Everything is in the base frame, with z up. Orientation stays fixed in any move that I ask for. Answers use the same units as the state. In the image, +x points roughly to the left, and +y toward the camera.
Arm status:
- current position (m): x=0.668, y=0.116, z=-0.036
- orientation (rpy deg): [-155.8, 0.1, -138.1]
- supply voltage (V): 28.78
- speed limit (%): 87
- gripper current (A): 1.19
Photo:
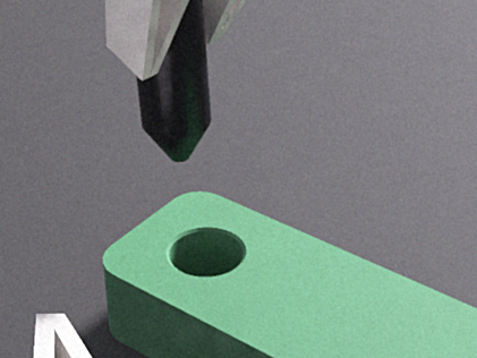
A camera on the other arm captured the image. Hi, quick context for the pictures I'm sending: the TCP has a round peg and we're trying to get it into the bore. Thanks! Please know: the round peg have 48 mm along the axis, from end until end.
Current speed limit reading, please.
87%
